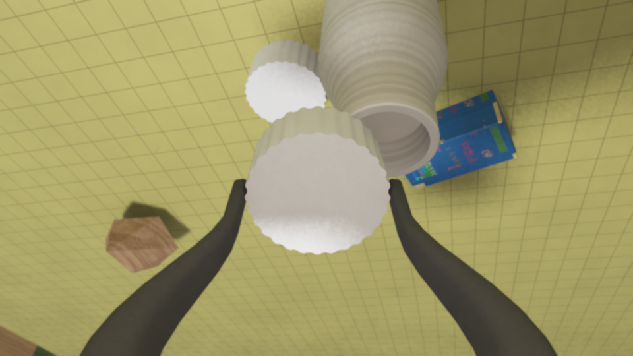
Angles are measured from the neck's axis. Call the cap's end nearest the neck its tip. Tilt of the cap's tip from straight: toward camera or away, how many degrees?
Away, 18.3°
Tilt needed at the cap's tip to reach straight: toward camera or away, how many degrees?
Toward, 18.3°
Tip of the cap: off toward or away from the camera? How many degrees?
Away, 18.3°
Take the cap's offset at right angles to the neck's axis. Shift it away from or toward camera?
Toward
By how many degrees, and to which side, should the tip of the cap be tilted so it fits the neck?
4.5° to the right
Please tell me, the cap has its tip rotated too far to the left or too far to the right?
Too far to the left.
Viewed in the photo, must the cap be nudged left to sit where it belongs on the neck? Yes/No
No
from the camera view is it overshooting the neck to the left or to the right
to the left
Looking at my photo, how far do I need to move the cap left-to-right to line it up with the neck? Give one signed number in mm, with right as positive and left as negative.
+20.7 mm
